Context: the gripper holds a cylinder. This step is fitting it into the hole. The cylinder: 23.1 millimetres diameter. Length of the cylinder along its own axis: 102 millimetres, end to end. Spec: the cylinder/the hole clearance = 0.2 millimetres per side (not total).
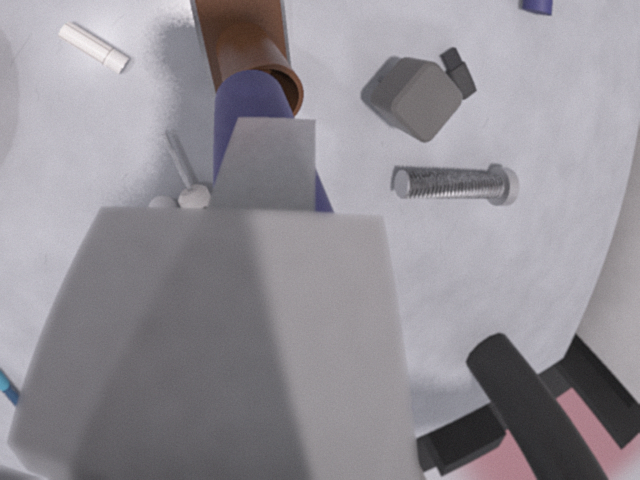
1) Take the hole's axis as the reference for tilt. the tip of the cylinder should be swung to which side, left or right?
left

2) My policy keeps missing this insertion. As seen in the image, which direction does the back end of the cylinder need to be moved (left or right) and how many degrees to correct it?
Right, 3 degrees

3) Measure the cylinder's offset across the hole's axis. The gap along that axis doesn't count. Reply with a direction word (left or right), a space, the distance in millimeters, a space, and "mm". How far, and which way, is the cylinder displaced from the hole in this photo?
left 6 mm

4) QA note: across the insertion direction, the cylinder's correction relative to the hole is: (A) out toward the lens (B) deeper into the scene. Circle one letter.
B

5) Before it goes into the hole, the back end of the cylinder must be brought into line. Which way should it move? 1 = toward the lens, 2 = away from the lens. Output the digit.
2

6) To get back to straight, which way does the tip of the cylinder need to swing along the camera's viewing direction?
Toward the camera

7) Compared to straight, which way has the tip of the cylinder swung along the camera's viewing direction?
Away from the camera
